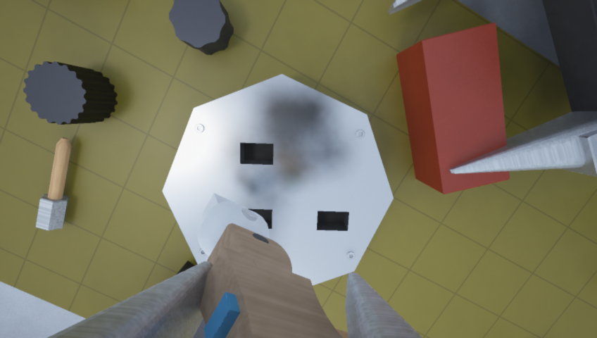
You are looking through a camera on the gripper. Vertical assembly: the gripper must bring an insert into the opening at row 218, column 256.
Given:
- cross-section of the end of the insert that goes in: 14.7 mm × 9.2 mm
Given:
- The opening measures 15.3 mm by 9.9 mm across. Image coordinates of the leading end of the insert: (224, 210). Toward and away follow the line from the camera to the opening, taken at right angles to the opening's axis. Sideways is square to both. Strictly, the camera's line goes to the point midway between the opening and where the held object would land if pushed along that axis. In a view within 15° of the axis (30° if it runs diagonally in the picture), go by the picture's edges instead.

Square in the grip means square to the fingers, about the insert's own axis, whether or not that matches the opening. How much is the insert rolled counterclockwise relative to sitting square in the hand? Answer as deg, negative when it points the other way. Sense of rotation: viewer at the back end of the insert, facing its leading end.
-31

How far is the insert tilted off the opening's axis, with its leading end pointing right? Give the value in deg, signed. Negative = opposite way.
-20

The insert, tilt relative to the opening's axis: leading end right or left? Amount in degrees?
Left, 20°

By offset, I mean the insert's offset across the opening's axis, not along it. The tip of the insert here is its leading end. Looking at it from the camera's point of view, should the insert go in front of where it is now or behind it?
behind

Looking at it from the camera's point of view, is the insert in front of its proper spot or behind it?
front

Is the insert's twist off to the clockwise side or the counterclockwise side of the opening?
clockwise

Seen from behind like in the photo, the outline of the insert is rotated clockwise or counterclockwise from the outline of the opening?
clockwise
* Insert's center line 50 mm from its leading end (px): (255, 283)
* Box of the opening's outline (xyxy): [240, 208, 272, 228]
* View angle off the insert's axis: 22°
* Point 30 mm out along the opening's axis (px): (245, 247)
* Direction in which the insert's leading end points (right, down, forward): [-0.37, -0.22, 0.90]
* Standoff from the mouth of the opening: 23.6 mm
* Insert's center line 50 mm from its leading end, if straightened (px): (171, 285)
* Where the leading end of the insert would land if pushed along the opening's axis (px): (236, 193)
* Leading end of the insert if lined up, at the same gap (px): (248, 240)
